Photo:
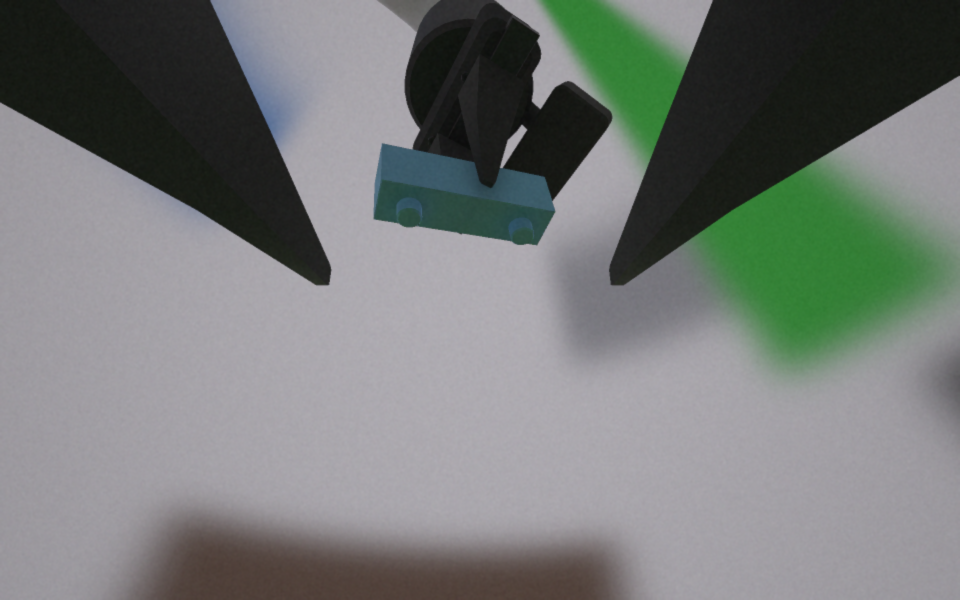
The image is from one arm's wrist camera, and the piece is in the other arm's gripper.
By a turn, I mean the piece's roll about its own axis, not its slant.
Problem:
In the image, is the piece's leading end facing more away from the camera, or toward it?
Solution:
toward

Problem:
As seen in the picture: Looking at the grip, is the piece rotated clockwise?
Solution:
no

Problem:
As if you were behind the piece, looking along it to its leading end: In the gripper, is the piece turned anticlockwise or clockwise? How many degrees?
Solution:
clockwise, 13 degrees

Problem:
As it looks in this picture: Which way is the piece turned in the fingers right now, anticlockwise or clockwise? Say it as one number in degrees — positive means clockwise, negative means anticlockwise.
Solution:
-13

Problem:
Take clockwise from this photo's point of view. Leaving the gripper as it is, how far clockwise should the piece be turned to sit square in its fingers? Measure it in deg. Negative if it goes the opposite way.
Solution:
13
